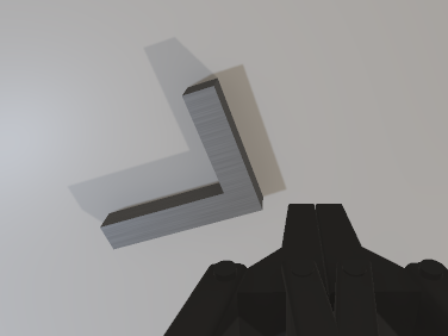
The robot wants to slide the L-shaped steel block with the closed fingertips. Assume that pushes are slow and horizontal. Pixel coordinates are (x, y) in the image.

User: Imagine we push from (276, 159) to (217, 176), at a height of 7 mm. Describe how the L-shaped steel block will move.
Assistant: It slides along with almost no turn.
